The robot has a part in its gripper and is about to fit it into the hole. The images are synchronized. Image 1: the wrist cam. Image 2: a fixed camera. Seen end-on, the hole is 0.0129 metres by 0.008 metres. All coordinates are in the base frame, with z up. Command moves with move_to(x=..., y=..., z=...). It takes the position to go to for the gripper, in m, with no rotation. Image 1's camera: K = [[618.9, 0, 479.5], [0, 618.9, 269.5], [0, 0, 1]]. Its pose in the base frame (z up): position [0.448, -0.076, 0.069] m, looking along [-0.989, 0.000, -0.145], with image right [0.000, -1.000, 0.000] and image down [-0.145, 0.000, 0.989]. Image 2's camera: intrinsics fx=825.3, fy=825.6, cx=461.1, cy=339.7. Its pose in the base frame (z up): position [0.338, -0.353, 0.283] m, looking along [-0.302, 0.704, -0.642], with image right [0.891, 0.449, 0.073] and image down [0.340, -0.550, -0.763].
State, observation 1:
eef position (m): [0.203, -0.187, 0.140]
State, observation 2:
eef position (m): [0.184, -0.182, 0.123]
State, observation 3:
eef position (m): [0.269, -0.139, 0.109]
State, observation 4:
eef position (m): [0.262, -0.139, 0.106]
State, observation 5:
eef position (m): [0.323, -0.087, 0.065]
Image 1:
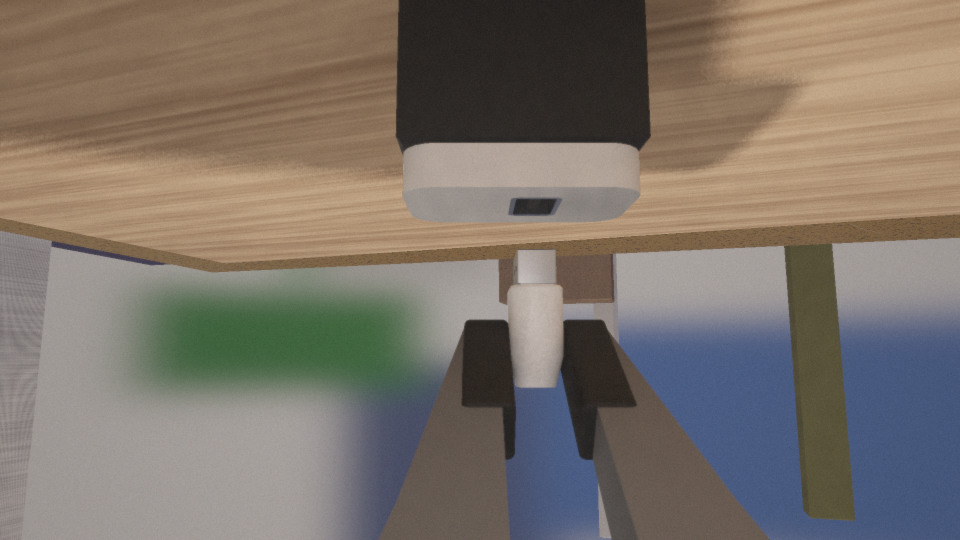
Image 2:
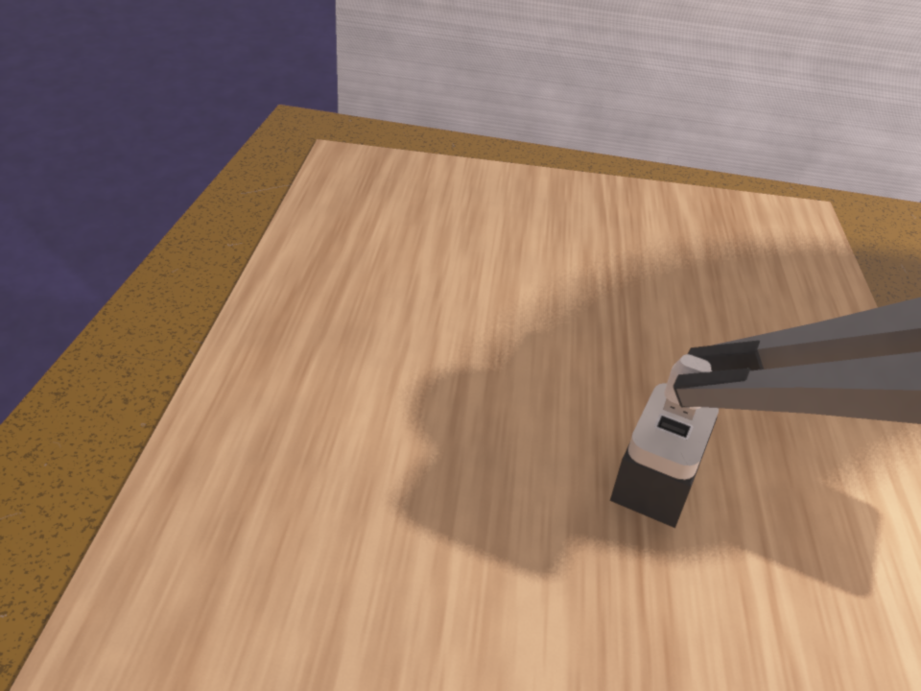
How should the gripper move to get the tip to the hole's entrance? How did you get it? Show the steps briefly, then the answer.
Now at [0.323, -0.087, 0.065]
Move by [0.000, 0.000, -0.010]
x: 0.323 + 0.000 = 0.323
y: -0.087 + 0.000 = -0.087
z: 0.065 - 0.010 = 0.055
Answer: move_to(x=0.323, y=-0.087, z=0.055)

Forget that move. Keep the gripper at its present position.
move_to(x=0.323, y=-0.087, z=0.065)

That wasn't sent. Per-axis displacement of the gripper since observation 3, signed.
[0.054, 0.052, -0.044]
